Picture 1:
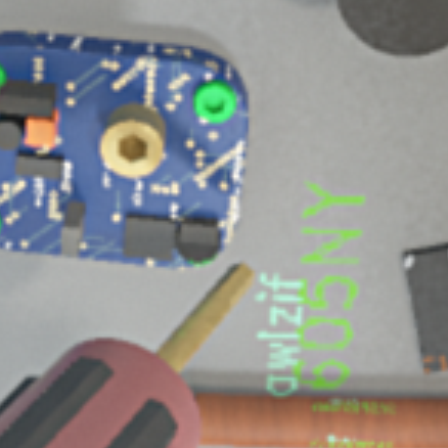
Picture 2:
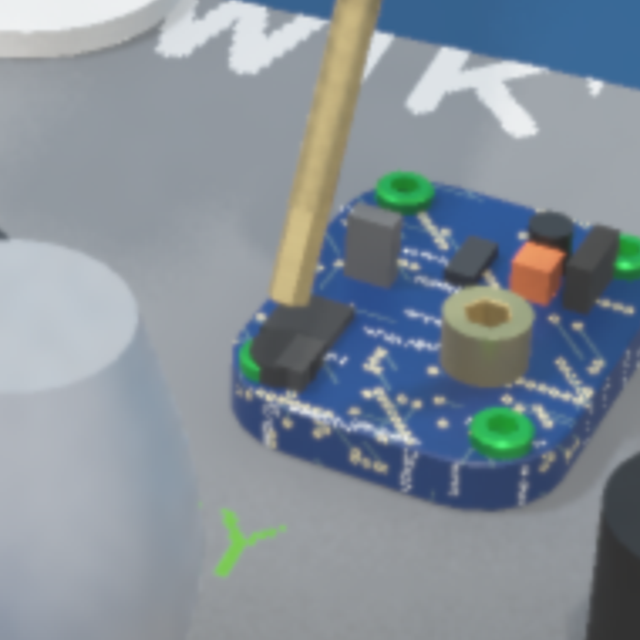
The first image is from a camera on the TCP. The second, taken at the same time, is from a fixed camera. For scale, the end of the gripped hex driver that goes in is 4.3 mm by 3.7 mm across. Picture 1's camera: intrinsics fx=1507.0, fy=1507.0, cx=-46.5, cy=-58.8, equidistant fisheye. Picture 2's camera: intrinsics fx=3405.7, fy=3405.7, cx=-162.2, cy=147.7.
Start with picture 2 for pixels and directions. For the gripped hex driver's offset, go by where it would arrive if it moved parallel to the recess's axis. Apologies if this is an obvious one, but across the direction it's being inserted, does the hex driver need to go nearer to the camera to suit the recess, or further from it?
further
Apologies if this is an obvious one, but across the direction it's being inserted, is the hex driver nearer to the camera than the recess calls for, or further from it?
nearer
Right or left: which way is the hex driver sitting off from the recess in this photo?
left
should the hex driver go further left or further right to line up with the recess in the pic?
further right
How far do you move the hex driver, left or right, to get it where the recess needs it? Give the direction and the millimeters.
20 mm right
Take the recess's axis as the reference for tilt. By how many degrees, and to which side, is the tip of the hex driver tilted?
9° to the left
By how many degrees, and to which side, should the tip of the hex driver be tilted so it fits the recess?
9° to the right
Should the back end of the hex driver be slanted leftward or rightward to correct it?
It should be slanted leftward.
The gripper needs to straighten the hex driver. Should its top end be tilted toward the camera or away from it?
toward
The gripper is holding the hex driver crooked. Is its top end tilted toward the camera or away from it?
away
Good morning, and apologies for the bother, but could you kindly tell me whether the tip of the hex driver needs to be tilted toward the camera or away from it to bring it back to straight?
Away
